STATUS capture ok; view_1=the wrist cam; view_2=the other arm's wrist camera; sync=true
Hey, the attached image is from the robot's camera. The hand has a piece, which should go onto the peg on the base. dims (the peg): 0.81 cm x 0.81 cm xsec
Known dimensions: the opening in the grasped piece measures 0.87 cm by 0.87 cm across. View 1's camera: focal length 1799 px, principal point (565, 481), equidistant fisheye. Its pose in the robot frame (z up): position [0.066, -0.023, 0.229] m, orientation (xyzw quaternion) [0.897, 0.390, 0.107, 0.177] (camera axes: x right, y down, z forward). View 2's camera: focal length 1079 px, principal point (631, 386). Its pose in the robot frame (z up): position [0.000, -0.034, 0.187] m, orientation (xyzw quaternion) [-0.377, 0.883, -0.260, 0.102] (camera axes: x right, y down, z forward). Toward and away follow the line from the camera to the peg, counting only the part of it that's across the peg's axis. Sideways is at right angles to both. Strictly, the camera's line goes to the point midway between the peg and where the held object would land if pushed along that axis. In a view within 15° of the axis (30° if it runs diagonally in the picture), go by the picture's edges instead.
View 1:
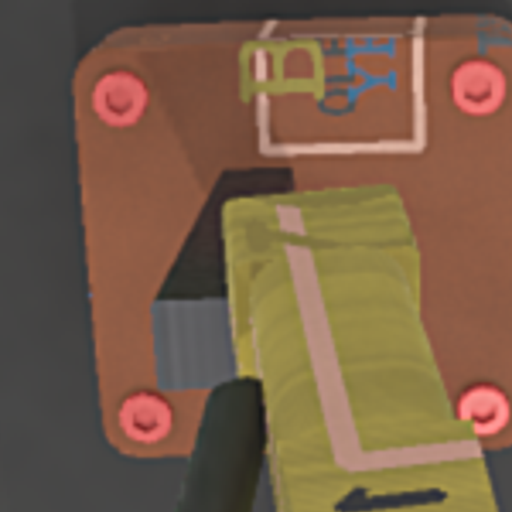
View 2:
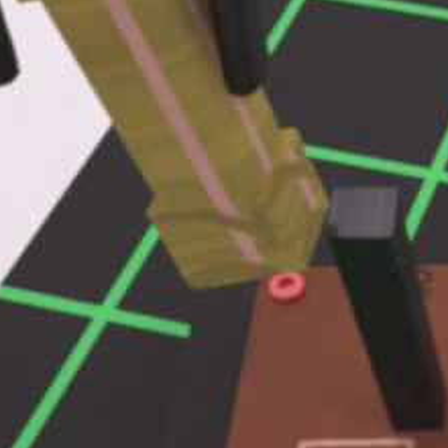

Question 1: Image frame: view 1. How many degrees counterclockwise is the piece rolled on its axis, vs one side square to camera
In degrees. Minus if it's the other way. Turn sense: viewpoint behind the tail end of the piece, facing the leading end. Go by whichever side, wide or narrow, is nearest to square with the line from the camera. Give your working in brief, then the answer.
Across its leading end, its midline runs from (227, 275) to (399, 257)
Square to the camera, that would run from (229, 287) to (397, 245)
So it's rolled about 9° clockwise
Answer: -9

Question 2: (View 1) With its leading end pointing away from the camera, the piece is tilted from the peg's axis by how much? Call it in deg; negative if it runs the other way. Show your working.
Leading end at (313, 266)
30 mm back along its center line: (367, 487)
If it were straight, that would be at (278, 396)
The difference has a component of 65.5 px away from the camera
At about 13.7 px/mm, that's 65.5 / 13.7 = 4.8 mm
Its tail end leans asin(4.8 / 30) = 9° that way, so its leading end points toward the camera
Answer: -9

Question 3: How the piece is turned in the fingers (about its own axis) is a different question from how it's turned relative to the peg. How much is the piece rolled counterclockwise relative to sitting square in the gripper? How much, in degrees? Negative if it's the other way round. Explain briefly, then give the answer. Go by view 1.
Across its leading end, its midline runs from (227, 275) to (399, 257)
Square in the fingers, that would run from (227, 278) to (399, 254)
So it's rolled about 3° clockwise
Answer: -3

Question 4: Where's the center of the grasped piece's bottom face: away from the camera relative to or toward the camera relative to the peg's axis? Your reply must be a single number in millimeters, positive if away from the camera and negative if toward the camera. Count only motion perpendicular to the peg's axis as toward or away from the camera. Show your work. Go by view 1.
View 1: leading end at (313, 266), peg at (200, 345)
View 2: leading end at (262, 244), peg at (362, 212)
Let g be the gap along the axis, d the offset away from view 1's camera, and s the offset to the right in view 1
s ≈ 6.8 mm
In view 1 it looks -9.5 mm out along the axis: 0.36 g + 0.93 d - 0.06 s = -9.5
In view 2 it looks -0.9 mm out along the axis: 0.68 g + 0.56 d + 0.46 s = -0.9
Solving: g = 3.1 mm, d = -11.0 mm
Answer: -11.0

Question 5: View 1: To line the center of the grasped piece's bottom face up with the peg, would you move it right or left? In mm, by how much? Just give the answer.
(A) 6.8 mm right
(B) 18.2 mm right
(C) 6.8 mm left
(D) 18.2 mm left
C

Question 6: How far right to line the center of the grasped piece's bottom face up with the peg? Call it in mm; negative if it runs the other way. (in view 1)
-6.8

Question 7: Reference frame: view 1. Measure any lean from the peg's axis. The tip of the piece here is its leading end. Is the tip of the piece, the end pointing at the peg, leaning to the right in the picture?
No

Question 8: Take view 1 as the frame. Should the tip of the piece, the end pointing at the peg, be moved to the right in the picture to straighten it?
Yes
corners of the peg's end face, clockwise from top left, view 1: (149, 301), (244, 298), (250, 388), (157, 390)
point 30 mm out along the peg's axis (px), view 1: (143, 486)
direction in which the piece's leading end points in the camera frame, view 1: [-0.24, -0.60, 0.76]
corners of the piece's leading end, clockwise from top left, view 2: (221, 219), (331, 201), (307, 272), (187, 291)
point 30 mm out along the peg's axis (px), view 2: (304, 11)
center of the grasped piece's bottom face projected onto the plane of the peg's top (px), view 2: (269, 261)
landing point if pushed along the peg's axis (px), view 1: (316, 255)

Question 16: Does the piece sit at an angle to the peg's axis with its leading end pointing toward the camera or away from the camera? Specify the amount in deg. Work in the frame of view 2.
toward, 17 degrees

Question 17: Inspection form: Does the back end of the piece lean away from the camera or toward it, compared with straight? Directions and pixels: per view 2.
The back end leans 17° away from the camera.
